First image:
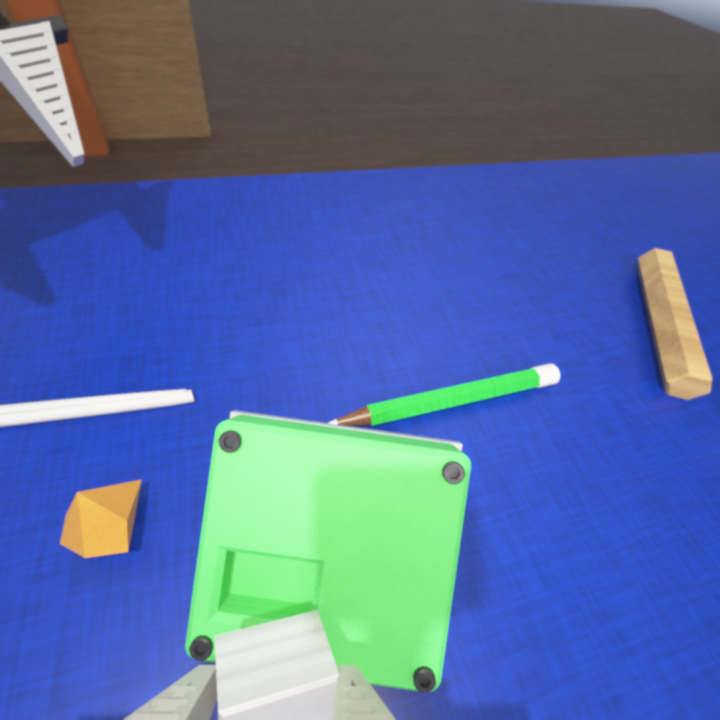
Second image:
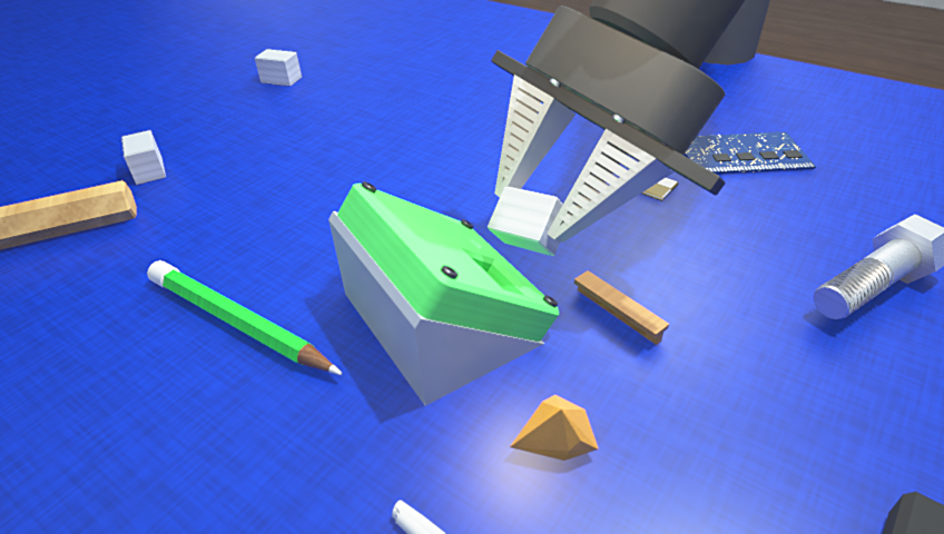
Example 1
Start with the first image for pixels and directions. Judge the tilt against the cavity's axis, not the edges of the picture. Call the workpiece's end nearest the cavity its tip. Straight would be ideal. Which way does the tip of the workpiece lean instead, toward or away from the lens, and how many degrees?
Toward the lens, 6°
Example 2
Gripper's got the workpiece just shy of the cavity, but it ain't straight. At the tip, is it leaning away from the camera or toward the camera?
Toward
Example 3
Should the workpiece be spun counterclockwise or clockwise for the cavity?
Clockwise
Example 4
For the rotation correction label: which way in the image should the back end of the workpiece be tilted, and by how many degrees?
Left, 24°
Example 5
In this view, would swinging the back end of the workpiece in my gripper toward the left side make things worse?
No
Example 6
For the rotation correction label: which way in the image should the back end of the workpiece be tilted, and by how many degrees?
Left, 24°
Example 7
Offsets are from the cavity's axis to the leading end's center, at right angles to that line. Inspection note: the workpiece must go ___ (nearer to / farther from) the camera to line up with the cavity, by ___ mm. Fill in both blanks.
Nearer to, 5.2 mm
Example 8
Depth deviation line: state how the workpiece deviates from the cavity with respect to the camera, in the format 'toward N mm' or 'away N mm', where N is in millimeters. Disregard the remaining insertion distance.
away 5.2 mm
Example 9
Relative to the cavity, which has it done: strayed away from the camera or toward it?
away
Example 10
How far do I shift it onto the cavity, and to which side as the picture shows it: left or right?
5.7 mm to the left
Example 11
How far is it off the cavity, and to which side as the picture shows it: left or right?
5.7 mm to the right
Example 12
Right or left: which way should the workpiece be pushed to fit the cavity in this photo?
It should be pushed to the left.
